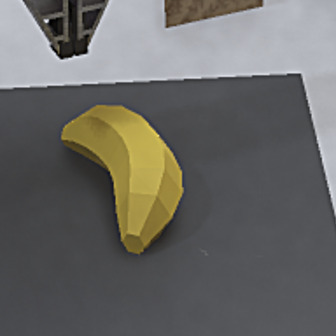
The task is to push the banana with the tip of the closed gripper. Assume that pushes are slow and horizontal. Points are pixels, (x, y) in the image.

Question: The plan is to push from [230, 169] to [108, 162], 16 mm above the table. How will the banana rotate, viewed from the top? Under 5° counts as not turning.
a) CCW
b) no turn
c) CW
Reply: c
